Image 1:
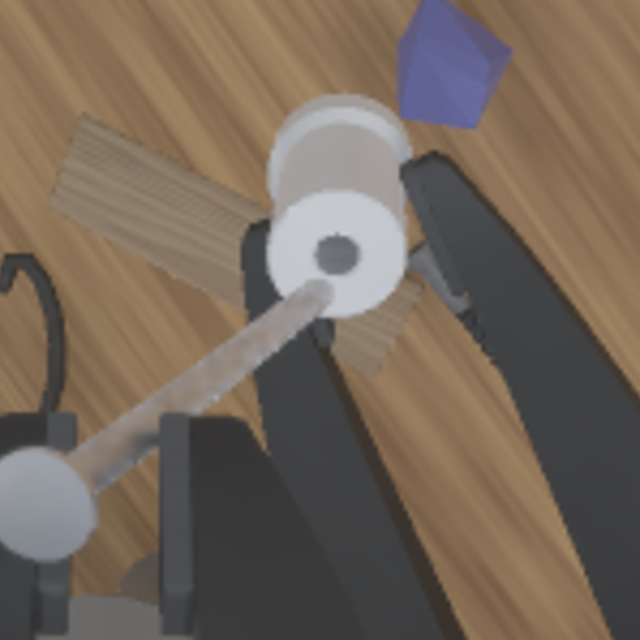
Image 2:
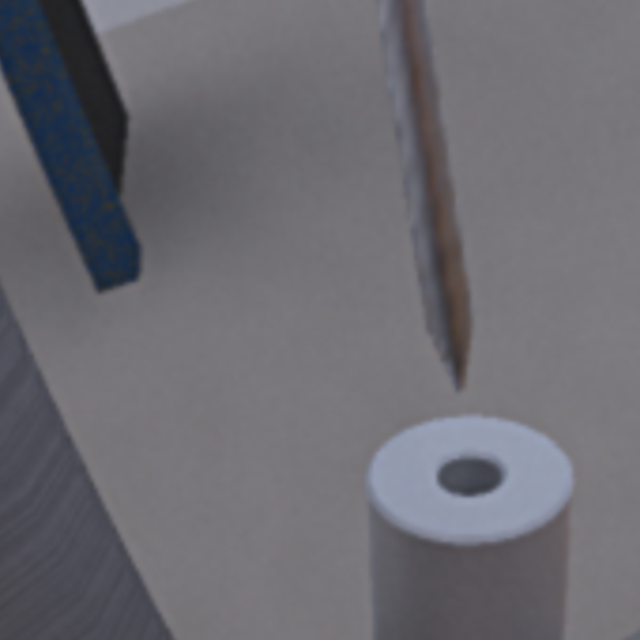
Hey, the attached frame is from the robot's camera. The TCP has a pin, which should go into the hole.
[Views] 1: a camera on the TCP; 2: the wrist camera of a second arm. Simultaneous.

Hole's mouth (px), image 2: (469, 472)
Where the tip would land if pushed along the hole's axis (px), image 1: (331, 258)
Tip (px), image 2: (460, 391)
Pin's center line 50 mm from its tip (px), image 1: (159, 417)
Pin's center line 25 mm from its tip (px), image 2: (406, 34)

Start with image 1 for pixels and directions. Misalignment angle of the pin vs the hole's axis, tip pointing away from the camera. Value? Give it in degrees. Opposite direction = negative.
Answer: +10
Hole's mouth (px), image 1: (336, 256)
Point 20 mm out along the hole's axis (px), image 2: (468, 229)

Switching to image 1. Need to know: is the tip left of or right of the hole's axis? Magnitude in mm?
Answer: Left, 0.5 mm

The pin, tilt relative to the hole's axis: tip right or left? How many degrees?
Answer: Right, 13°

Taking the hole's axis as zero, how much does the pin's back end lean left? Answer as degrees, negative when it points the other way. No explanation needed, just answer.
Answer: +13
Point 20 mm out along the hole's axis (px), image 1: (332, 331)
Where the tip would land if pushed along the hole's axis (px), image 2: (460, 473)
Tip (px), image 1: (329, 284)

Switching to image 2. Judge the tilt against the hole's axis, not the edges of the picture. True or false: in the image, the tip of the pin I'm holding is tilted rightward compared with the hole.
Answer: True

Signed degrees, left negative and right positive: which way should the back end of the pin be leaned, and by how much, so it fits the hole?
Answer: +8°

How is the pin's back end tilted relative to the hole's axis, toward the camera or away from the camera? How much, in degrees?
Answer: Away, 14°

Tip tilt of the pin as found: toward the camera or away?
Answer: As found, the tip is tilted 14° toward the camera.
